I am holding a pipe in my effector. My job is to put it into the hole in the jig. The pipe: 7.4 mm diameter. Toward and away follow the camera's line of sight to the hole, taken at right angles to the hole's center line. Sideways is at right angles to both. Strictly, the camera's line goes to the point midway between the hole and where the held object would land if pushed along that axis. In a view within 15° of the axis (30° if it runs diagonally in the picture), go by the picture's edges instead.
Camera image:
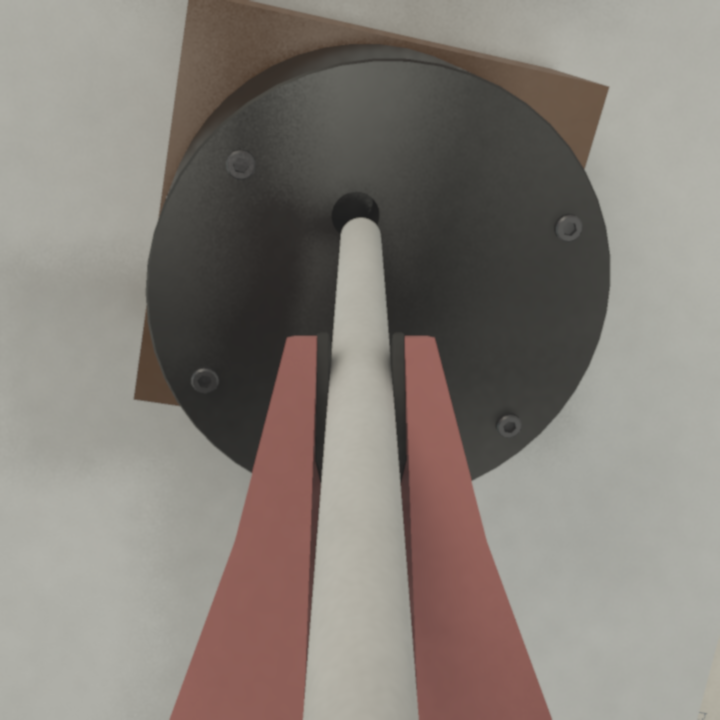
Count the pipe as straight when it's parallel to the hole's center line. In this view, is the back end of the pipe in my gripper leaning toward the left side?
Yes
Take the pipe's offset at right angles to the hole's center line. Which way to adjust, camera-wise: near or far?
Near.
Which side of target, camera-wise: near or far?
Far.
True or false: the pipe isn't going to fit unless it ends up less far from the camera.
True
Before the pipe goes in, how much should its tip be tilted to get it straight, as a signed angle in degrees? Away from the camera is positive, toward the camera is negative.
-3°
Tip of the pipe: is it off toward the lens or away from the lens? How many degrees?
Away from the lens, 3°
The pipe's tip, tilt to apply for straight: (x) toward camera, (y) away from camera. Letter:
x
